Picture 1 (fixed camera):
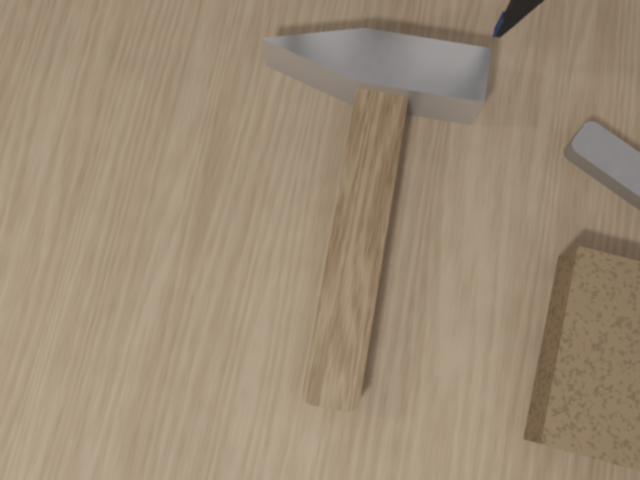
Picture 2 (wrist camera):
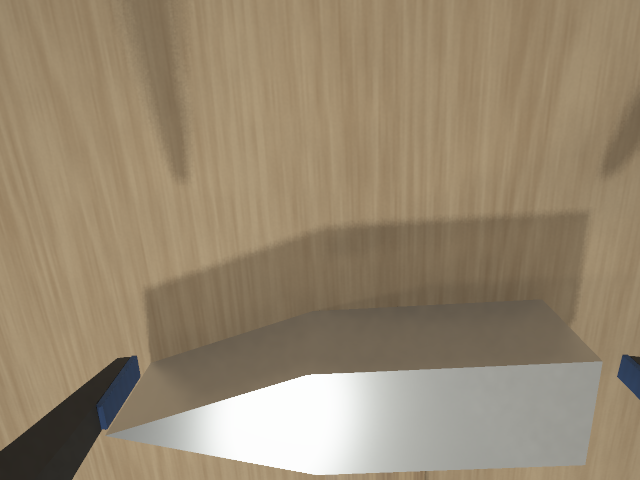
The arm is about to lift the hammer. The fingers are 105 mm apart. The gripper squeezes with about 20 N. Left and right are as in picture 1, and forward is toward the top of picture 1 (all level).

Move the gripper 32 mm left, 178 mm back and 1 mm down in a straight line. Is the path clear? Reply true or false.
true
